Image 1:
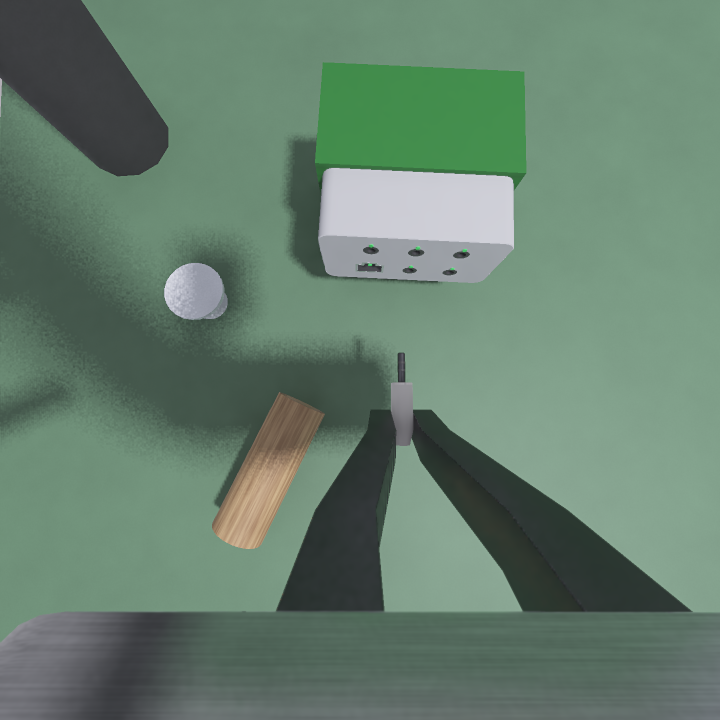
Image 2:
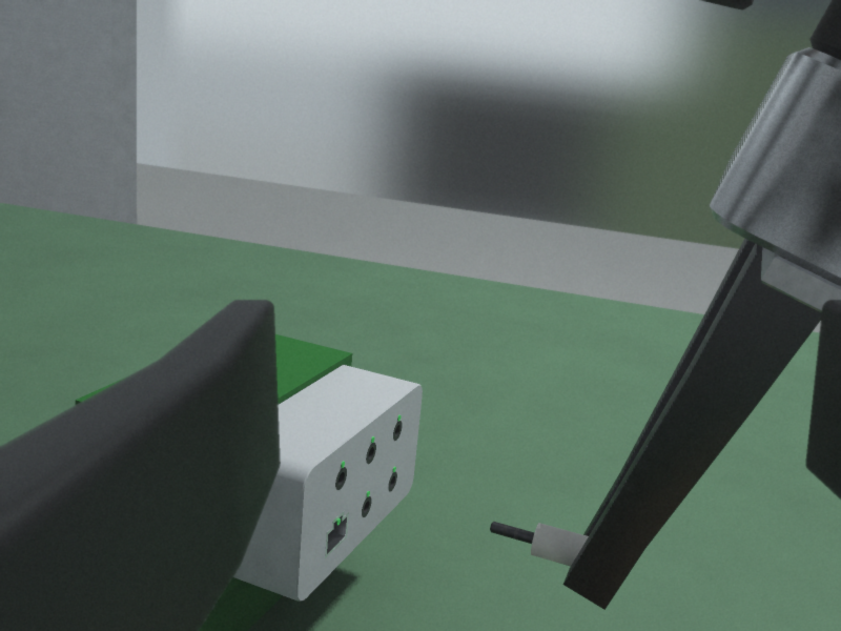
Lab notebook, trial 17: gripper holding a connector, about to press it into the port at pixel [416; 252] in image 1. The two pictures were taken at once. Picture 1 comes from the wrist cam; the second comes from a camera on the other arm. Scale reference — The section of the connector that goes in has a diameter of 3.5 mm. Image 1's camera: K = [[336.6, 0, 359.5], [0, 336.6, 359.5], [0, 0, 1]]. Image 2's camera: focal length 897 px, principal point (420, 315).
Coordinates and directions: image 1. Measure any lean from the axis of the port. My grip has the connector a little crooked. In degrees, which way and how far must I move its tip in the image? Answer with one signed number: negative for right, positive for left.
-3°

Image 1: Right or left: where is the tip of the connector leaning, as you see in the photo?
left

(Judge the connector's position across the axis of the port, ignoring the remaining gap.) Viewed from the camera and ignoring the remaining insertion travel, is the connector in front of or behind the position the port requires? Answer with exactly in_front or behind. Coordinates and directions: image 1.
behind

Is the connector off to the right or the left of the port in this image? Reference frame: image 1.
The left
